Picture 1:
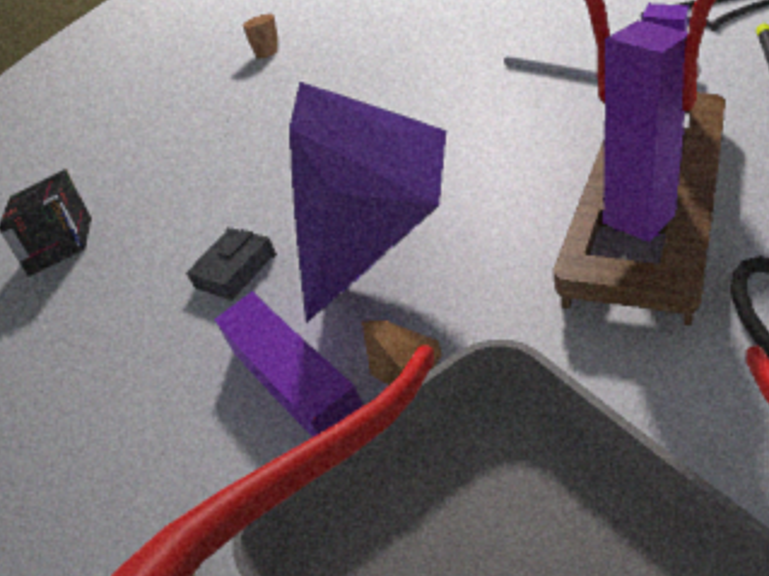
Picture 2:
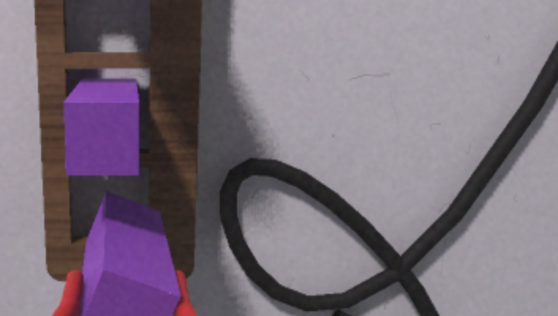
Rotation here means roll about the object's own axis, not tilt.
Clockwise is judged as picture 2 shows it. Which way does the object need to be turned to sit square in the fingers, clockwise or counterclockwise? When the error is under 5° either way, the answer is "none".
Counterclockwise
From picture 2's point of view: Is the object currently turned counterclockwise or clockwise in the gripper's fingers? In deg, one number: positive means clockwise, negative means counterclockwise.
21.7
